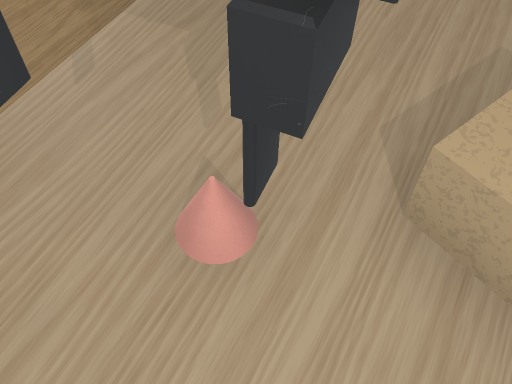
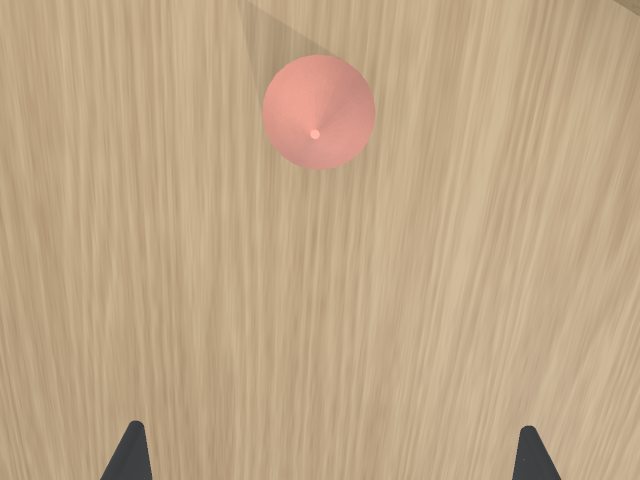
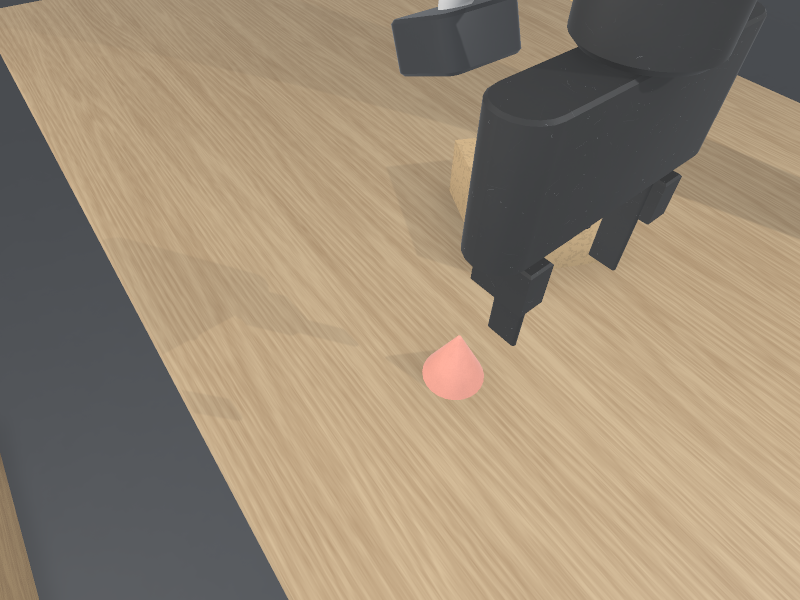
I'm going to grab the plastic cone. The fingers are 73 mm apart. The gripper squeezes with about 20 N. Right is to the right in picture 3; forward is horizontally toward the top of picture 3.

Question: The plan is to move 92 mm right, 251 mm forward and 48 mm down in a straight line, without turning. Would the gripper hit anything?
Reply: No
